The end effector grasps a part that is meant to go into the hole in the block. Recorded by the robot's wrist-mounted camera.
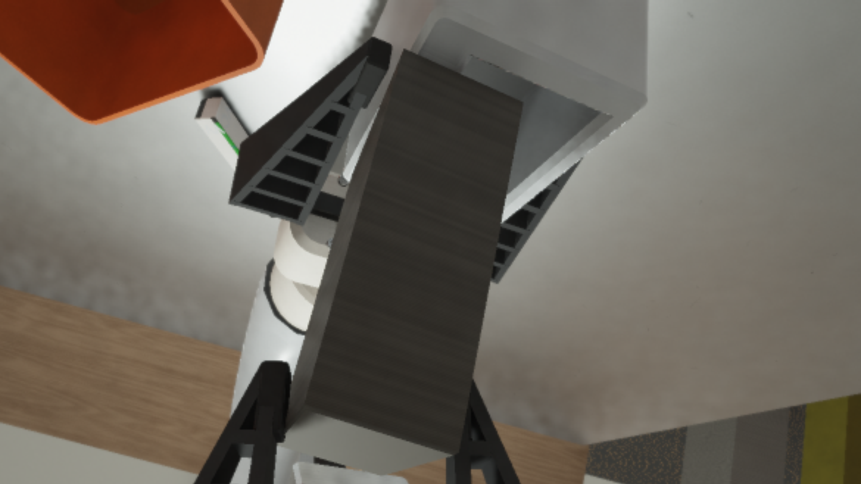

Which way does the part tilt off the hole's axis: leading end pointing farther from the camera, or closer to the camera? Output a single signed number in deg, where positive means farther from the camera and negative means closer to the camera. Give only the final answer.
5
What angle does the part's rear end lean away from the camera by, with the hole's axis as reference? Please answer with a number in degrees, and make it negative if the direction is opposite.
-5
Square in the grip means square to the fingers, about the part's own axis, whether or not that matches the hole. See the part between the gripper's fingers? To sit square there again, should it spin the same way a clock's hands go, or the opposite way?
It should spin the opposite way to a clock's hands, by 16°.
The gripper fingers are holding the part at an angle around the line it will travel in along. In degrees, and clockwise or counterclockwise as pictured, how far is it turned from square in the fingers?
16 degrees, clockwise
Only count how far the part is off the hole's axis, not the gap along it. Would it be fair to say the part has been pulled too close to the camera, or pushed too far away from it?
pulled
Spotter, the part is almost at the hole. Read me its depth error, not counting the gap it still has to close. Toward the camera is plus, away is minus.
+11.3 mm
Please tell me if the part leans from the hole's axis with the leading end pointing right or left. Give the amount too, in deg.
Right, 6 deg
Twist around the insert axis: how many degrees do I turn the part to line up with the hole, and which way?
5°, clockwise
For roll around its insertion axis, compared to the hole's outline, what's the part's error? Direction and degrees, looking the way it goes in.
Counterclockwise 5°
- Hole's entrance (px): (480, 156)
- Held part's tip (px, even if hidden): (427, 140)
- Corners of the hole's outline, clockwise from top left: (471, 63), (601, 119), (485, 218), (385, 185)
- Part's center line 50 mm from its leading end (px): (387, 301)
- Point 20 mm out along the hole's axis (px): (474, 218)
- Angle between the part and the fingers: 13 deg
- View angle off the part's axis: 46 deg
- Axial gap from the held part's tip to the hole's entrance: 4.5 mm
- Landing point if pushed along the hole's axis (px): (428, 126)
